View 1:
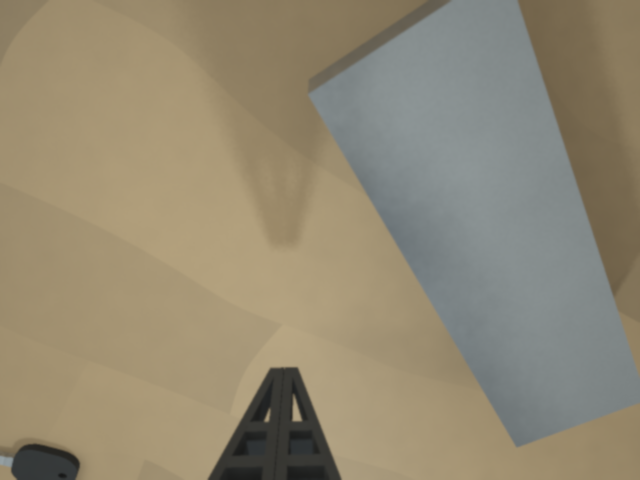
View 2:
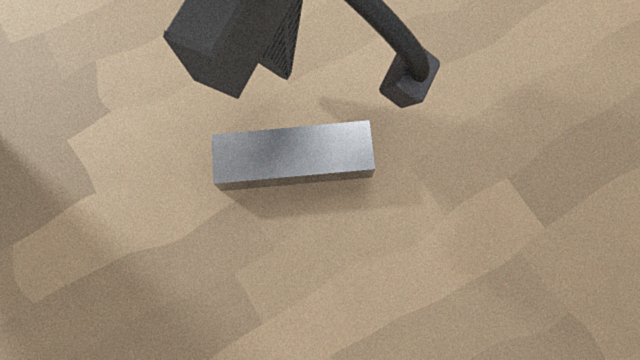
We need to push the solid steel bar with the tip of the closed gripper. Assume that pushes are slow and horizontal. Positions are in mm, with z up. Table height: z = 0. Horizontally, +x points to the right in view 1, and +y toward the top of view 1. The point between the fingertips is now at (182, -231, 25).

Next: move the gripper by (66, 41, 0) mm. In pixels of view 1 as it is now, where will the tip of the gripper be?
(522, 261)

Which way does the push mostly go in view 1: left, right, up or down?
right

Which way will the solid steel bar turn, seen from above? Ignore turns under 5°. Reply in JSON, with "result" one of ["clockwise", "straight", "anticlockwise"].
{"result": "straight"}
